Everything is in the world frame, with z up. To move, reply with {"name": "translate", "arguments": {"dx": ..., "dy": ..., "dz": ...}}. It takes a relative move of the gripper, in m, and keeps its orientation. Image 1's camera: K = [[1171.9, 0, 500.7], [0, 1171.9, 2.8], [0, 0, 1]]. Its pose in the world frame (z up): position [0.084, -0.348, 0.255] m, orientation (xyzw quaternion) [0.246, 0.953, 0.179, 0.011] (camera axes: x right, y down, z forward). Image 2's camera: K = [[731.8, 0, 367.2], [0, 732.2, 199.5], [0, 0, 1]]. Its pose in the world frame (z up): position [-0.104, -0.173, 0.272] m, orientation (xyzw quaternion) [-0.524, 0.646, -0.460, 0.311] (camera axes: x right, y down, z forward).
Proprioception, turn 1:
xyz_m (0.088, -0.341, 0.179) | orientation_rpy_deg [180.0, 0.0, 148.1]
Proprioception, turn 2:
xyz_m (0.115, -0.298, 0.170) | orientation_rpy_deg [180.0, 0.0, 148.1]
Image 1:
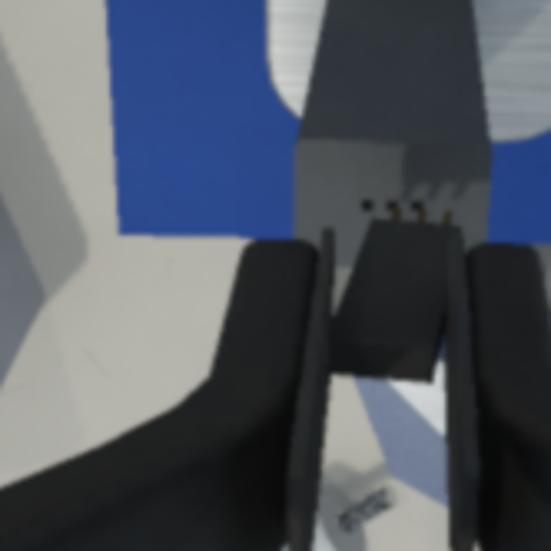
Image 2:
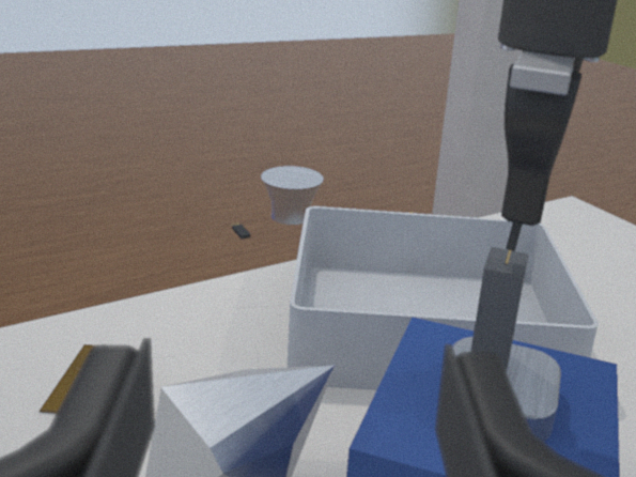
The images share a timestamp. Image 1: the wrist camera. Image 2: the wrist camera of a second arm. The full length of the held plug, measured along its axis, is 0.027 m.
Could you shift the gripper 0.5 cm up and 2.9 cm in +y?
{"name": "translate", "arguments": {"dx": 0.000, "dy": 0.029, "dz": 0.005}}
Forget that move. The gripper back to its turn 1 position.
{"name": "translate", "arguments": {"dx": -0.027, "dy": -0.043, "dz": 0.009}}
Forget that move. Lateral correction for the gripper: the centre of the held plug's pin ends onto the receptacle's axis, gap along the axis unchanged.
{"name": "translate", "arguments": {"dx": 0.003, "dy": -0.001, "dz": 0.000}}
